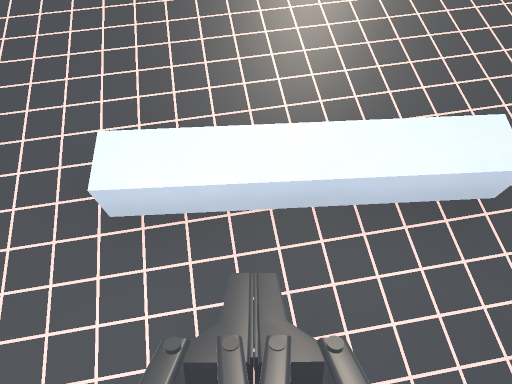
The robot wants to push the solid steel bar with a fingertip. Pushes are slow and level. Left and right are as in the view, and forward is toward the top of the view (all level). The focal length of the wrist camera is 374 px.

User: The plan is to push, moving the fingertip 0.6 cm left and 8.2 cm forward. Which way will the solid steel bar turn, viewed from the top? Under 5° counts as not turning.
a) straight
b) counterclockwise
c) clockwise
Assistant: c

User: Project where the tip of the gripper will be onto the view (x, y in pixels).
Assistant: [241, 104]

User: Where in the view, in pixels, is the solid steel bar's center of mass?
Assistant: [304, 166]

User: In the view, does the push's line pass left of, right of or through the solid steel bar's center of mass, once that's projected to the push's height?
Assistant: Left of it
